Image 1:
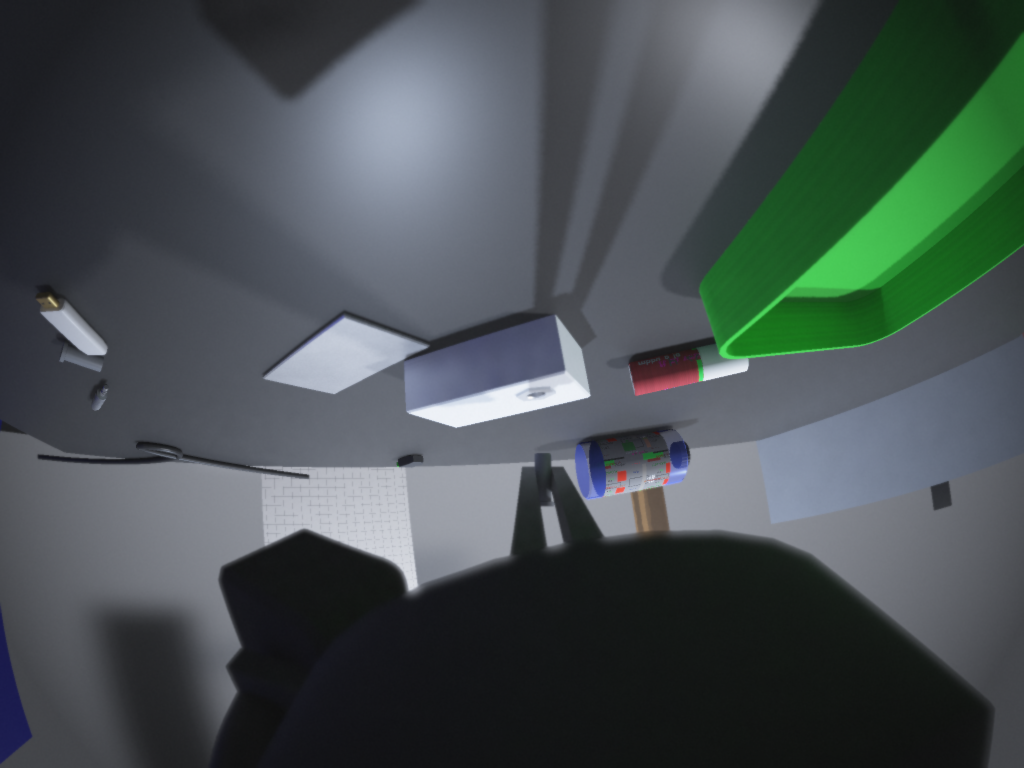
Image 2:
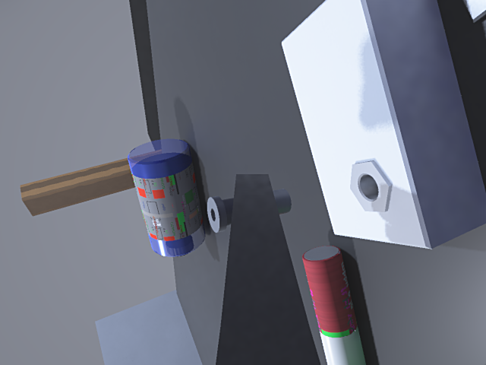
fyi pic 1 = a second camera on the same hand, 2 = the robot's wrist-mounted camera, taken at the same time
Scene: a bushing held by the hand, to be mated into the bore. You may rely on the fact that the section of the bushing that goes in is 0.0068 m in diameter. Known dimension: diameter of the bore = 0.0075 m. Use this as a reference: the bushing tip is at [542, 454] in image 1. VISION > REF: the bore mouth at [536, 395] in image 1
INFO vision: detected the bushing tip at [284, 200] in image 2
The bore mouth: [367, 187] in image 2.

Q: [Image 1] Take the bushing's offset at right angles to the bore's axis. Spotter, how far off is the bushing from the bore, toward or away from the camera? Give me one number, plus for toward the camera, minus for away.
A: -7.5 mm
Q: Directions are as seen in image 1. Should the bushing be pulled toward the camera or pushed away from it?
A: pulled
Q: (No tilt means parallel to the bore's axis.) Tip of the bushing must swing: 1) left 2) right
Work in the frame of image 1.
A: 1
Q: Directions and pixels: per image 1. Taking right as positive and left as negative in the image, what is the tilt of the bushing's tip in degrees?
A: 8°
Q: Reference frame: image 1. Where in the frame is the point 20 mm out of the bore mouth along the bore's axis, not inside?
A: [543, 444]
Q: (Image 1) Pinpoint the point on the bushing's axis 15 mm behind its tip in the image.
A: [542, 490]
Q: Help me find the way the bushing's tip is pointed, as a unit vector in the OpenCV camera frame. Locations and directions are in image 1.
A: [0.01, -0.95, 0.31]
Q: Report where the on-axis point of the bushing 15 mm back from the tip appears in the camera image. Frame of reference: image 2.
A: [235, 210]
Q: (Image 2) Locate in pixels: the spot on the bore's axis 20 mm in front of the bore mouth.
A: [308, 208]
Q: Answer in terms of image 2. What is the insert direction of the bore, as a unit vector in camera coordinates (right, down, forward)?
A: [0.90, -0.28, 0.34]
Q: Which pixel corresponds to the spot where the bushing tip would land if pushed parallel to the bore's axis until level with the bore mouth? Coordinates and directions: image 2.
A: [350, 178]
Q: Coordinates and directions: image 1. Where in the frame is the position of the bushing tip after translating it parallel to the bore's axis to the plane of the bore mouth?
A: [534, 400]
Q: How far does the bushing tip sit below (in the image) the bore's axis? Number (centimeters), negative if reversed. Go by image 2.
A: -0.42
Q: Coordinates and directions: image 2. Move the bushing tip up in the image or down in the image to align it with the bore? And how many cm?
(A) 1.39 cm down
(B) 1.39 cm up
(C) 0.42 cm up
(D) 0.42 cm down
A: D
